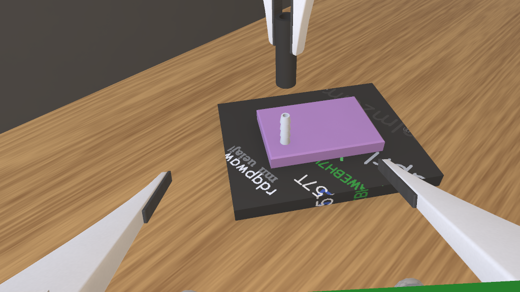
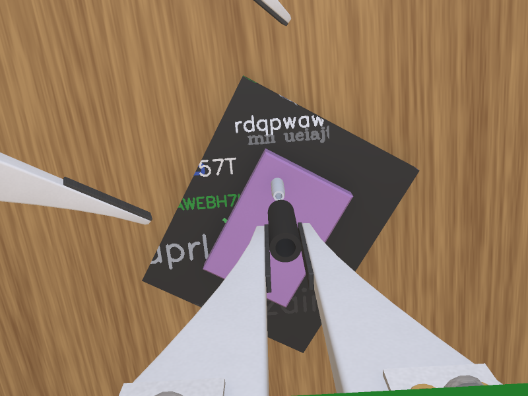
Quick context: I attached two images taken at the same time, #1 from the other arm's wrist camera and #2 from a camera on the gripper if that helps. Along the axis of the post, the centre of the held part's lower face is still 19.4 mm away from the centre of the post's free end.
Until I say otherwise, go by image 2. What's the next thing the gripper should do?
It's lined up and straight, so slide it straight on.
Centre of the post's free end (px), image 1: [285, 115]
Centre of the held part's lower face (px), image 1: [285, 83]
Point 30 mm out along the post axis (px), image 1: [285, 64]
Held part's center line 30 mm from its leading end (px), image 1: [286, 23]
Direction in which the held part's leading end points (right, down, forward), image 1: [0.04, 0.74, 0.67]
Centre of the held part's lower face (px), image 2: [280, 211]
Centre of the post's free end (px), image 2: [278, 196]
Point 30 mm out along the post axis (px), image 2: [281, 221]
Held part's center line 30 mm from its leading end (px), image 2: [285, 243]
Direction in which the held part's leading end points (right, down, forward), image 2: [-0.01, -0.30, 0.95]
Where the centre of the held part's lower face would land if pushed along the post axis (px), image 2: [278, 196]
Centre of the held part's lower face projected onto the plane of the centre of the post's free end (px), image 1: [285, 115]
